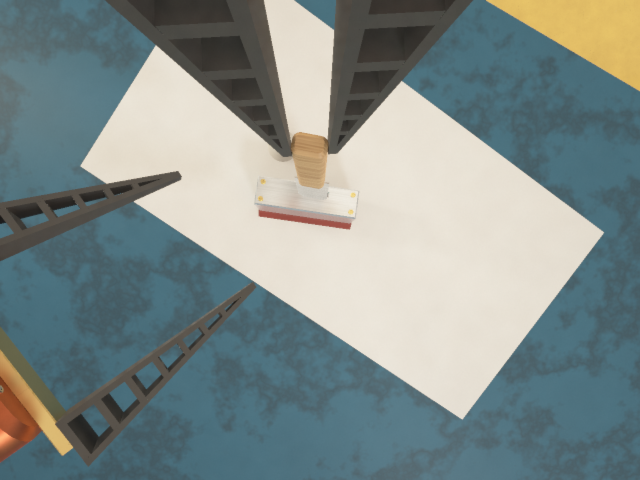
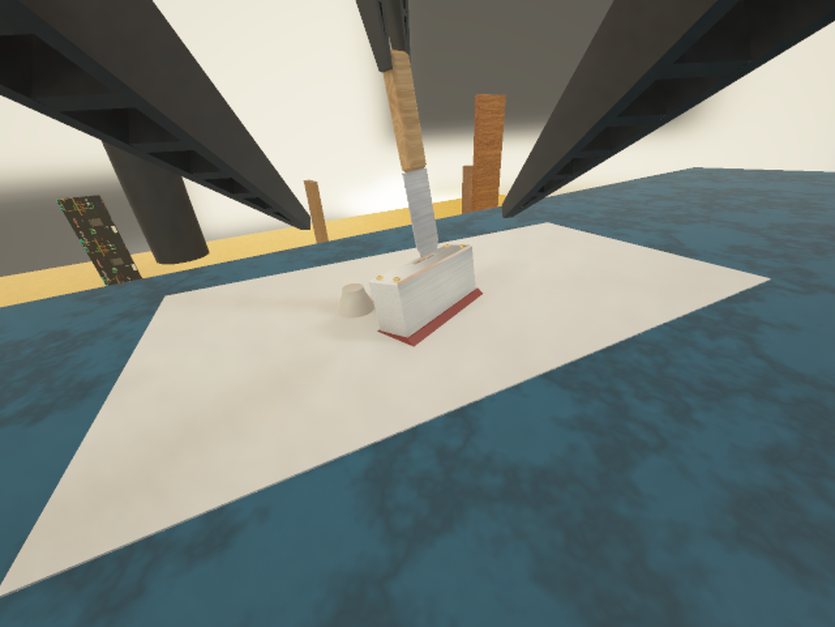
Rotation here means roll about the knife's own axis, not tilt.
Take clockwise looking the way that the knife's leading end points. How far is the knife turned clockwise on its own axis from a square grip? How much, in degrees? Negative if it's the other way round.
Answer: 14

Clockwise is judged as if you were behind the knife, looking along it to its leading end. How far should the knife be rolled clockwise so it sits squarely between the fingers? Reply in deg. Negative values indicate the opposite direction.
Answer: -14

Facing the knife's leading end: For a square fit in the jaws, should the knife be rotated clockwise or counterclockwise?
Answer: Clockwise

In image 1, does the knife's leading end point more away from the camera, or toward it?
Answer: Away

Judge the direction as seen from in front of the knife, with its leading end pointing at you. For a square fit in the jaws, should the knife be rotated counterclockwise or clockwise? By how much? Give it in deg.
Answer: 14° clockwise
